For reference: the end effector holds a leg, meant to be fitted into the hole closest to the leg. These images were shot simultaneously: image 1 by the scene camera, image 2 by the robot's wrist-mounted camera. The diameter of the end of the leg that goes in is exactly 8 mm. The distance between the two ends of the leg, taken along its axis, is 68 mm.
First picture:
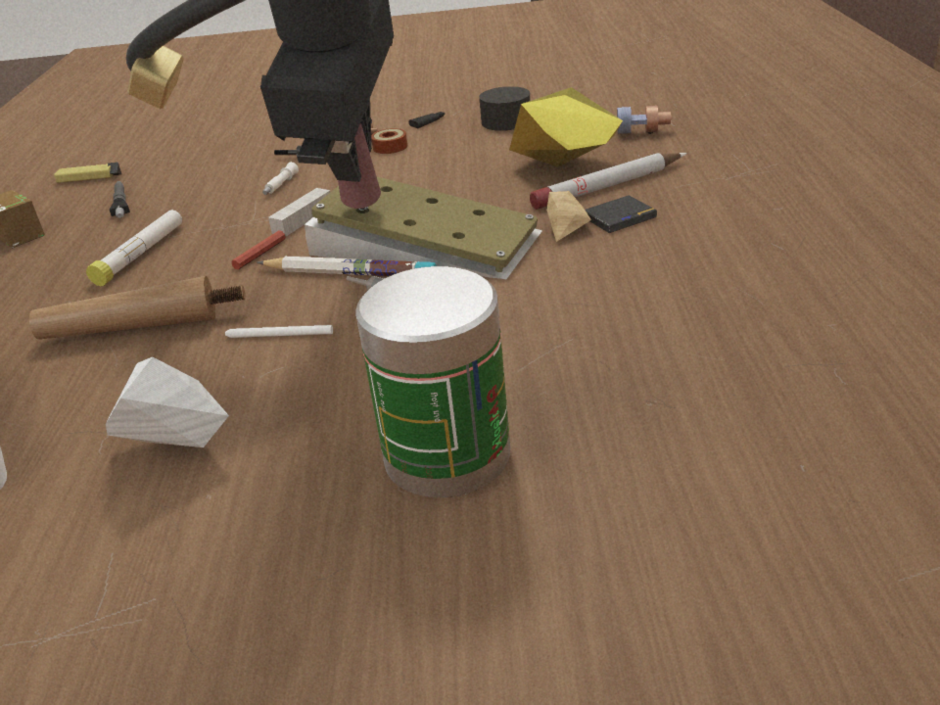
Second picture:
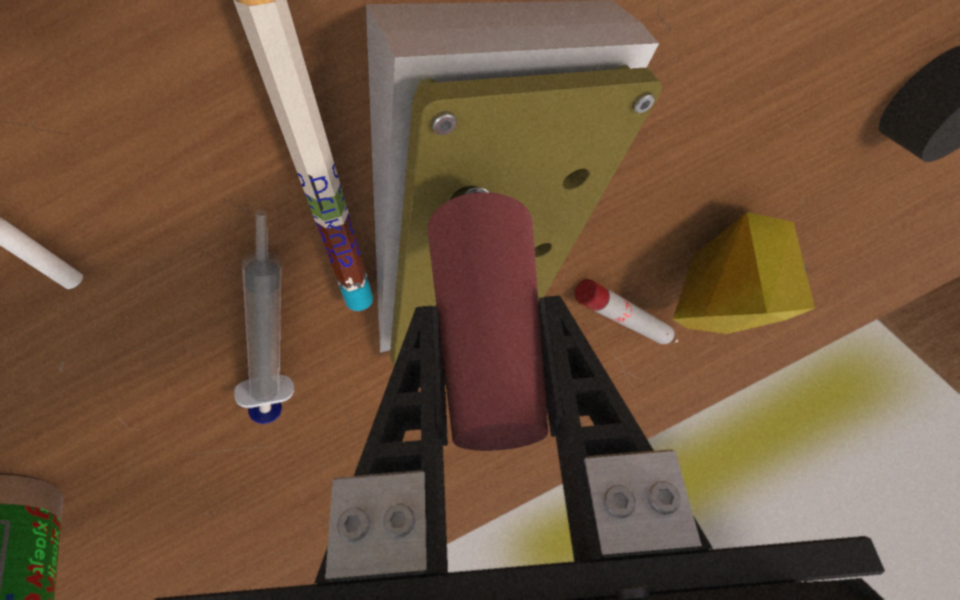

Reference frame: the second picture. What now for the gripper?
Tilt the leg's back end 15° right and 8° away from the camera, pivoting on its leading end. Move the leg 0.3 cm left. Then guide it straight in.
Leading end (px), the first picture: (363, 206)
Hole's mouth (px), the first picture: (362, 210)
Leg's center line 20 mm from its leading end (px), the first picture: (358, 185)
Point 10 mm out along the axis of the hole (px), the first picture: (362, 197)
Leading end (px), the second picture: (477, 196)
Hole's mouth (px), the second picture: (465, 197)
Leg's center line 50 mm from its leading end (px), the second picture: (492, 358)
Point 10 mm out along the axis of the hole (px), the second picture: (478, 224)
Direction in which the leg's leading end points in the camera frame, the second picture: [-0.08, -0.85, 0.52]
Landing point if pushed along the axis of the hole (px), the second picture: (475, 193)
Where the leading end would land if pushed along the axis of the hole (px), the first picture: (363, 208)
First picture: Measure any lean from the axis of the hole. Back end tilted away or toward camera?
toward
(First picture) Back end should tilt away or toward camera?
away
